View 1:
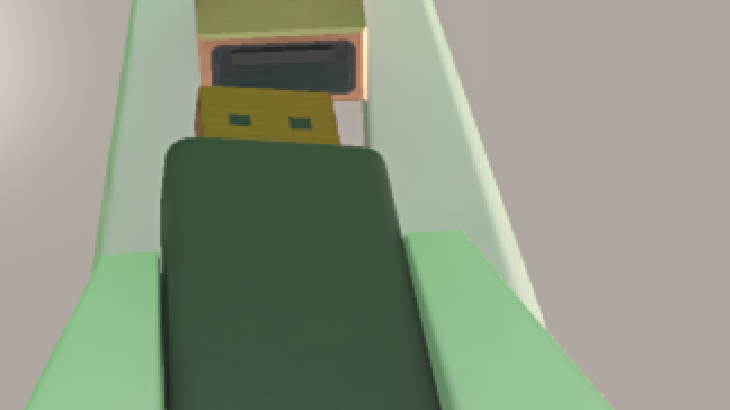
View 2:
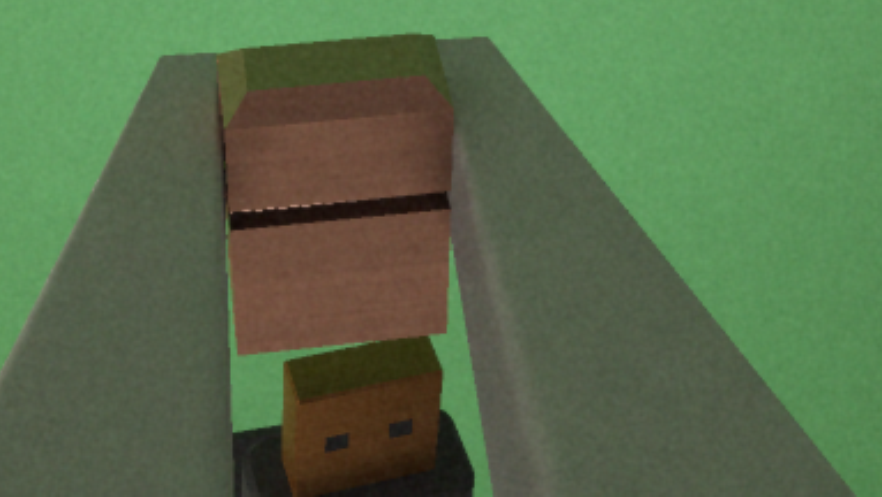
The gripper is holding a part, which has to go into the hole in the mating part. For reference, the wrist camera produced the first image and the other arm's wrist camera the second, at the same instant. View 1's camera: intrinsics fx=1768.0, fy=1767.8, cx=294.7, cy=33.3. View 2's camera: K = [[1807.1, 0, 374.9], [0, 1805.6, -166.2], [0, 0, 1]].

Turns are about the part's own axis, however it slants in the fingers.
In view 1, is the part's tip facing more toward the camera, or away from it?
away

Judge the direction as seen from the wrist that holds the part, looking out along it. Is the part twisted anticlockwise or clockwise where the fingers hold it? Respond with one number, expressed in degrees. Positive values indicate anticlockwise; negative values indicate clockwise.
-9
